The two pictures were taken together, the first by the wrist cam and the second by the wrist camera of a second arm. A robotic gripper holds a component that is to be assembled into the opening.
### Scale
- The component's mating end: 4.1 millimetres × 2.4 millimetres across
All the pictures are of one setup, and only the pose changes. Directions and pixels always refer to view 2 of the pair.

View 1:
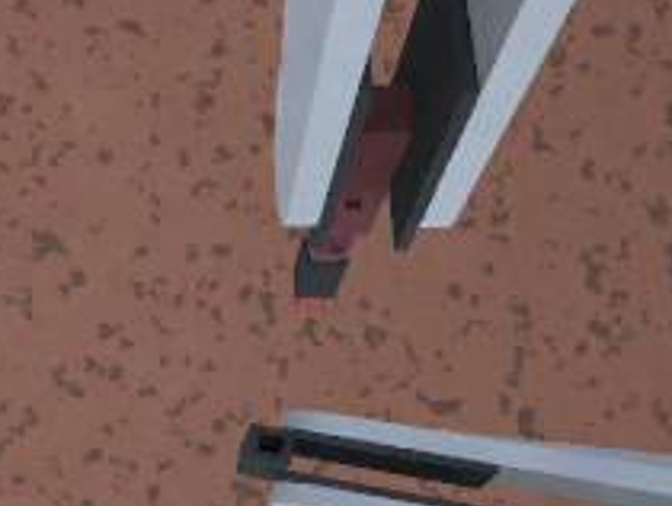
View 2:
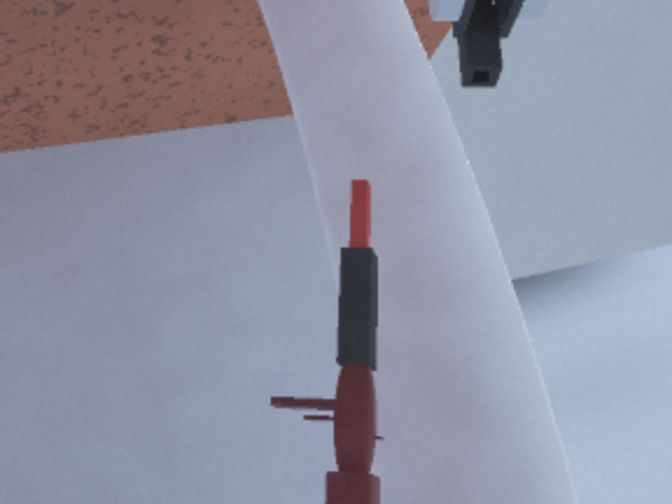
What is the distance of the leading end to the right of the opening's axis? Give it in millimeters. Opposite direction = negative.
-19.5

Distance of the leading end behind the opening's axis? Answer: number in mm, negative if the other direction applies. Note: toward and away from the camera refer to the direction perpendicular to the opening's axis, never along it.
-3.4

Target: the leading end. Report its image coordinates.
(361, 183)

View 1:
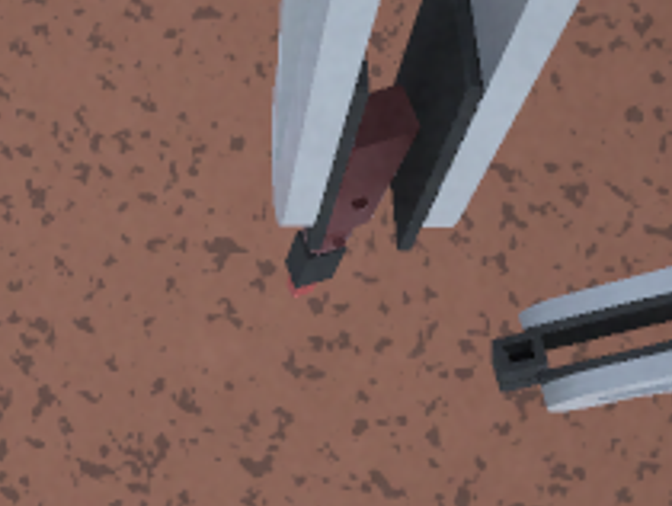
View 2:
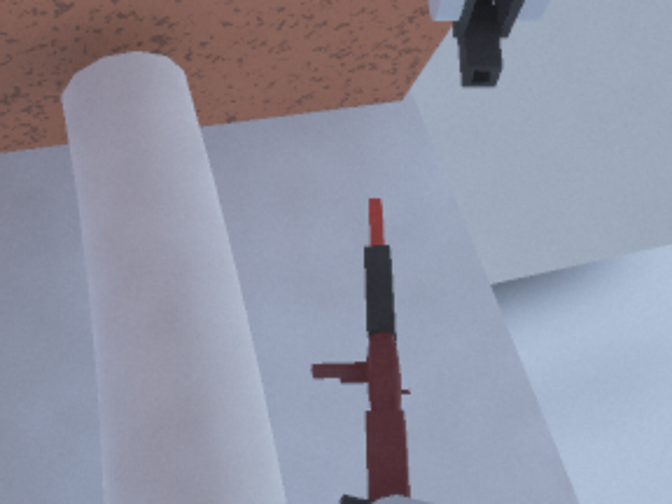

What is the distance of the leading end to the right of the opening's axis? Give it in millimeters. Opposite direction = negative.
-19.3

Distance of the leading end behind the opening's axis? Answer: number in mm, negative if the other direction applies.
28.2

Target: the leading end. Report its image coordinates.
(375, 204)
